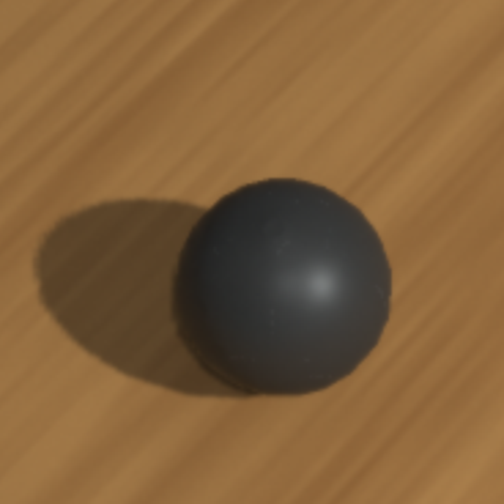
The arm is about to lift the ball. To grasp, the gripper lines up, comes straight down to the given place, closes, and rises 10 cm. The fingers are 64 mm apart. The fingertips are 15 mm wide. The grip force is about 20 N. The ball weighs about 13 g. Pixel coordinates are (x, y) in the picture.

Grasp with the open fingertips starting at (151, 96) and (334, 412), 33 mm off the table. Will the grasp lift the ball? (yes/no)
no
